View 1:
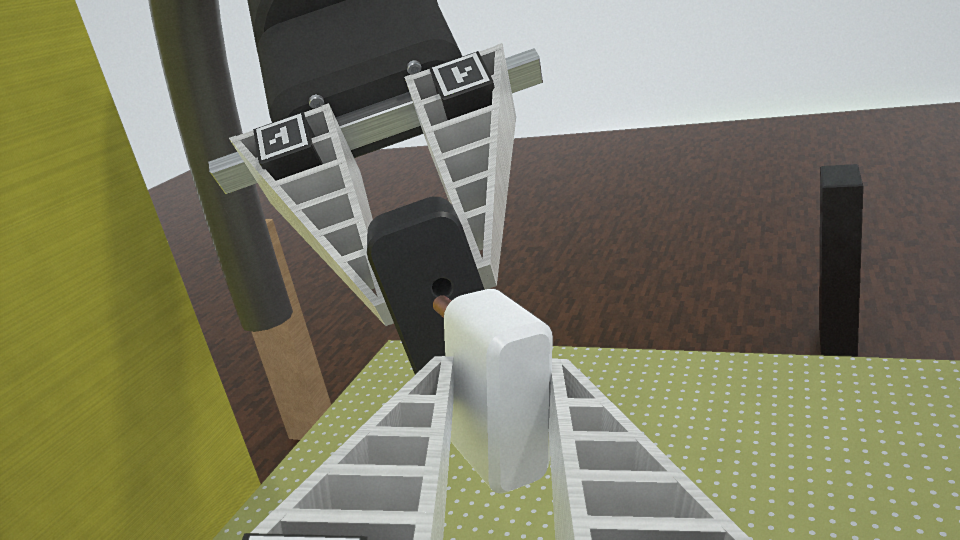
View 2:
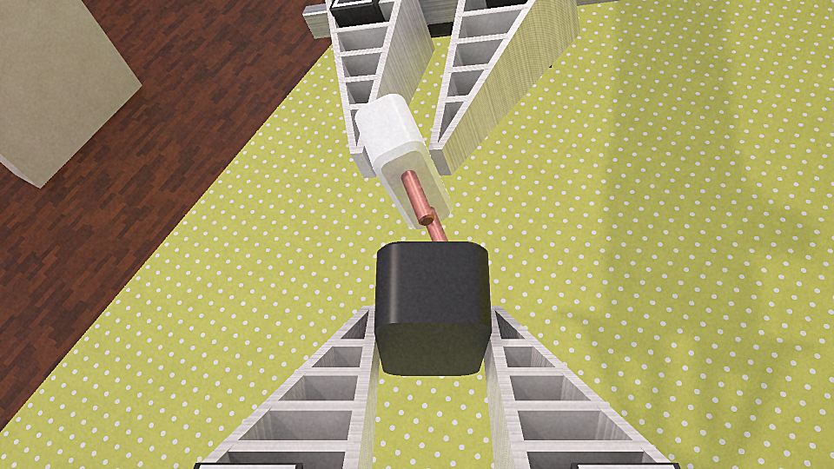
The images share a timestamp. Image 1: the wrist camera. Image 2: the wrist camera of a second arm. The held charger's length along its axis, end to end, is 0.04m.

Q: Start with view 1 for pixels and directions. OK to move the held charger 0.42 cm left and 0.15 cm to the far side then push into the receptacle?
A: Not yet. That move goes the wrong way. Tilt the held charger's back end 19° left and 8° to the near side, pivoting on its tip. Roll it 16° counterclockwise, as seen from its back end. Move the held charger 0.42 cm right and 0.15 cm to the far side. Then slide it straight in.

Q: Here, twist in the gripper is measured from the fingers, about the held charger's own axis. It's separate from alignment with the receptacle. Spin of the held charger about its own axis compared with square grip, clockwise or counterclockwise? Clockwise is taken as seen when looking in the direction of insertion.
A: counterclockwise
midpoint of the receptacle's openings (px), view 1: (453, 319)
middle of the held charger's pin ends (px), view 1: (441, 337)
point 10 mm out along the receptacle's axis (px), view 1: (458, 333)
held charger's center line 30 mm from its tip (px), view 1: (501, 393)
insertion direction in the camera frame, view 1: [-0.15, -0.30, 0.94]
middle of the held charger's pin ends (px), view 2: (437, 238)
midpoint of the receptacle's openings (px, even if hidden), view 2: (421, 286)
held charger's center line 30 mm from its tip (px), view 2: (404, 160)
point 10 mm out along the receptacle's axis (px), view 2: (422, 252)
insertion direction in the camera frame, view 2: [0.00, 0.90, -0.44]
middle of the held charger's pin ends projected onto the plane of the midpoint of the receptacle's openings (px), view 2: (437, 284)
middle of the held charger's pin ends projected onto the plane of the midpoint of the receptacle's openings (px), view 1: (437, 318)
